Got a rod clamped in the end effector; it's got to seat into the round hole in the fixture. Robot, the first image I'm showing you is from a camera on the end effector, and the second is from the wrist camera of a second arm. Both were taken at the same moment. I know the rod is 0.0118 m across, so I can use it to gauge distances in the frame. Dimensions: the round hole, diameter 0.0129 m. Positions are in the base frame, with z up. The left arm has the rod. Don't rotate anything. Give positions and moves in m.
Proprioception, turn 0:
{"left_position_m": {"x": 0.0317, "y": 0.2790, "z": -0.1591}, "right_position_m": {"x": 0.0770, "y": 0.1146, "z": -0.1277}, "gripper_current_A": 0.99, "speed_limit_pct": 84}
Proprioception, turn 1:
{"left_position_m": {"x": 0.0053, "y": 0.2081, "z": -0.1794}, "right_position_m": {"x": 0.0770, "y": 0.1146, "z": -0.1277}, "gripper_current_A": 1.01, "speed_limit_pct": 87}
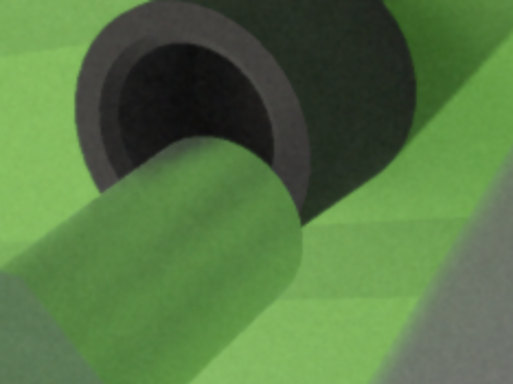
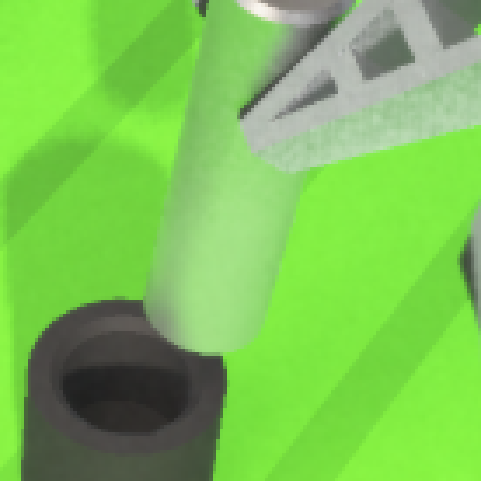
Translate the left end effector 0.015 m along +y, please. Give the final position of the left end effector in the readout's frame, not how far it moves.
{"x": 0.0053, "y": 0.2231, "z": -0.1794}
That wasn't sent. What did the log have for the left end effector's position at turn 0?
{"x": 0.0317, "y": 0.2790, "z": -0.1591}
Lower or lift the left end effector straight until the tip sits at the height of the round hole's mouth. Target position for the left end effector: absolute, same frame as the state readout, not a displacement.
{"x": 0.0053, "y": 0.2081, "z": -0.1863}
